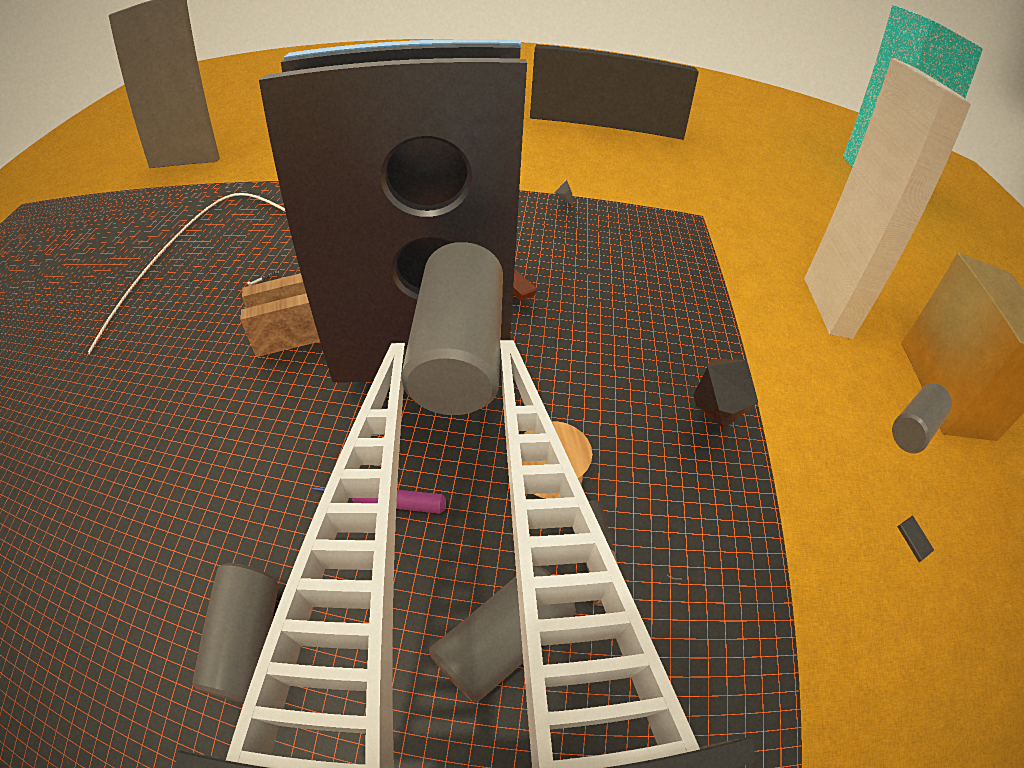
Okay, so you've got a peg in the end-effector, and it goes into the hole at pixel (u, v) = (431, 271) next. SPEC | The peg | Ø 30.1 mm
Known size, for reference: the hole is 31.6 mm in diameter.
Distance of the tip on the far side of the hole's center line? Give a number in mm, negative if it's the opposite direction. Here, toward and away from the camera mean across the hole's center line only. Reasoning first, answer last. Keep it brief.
Tip at [464, 272], hole at [431, 271]
Gap along the axis ≈ 19.8 mm
Pushed straight in, it lands at [464, 243]
Its miss has a component of 28.3 px closer to the camera
Scale that way ≈ 1.92 px/mm
Offset = 28.3 / 1.92 = 14.7 mm
=> -14.7

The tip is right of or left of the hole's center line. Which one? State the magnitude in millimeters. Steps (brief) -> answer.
Tip at [464, 272], hole at [431, 271]
Gap along the axis ≈ 19.8 mm
Pushed straight in, it lands at [464, 243]
Its miss has a component of 31.2 px right
Scale that way ≈ 2.37 px/mm
Offset = 31.2 / 2.37 = 13.2 mm
=> right, 13.2 mm

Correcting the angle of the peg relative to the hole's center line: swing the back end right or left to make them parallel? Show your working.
Tip at [464, 272]
50 mm back along its center line: [451, 366]
If it were straight, that would be at [464, 367]
The difference has a component of 13.0 px left
At about 3.17 px/mm, that's 13.0 / 3.17 = 4.1 mm
Its back end leans asin(4.1 / 50) = 5° that way, so its tip points right
=> right
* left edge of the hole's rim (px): [395, 270]
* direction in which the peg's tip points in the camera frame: [0.01, -0.75, 0.66]
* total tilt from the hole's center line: 5°
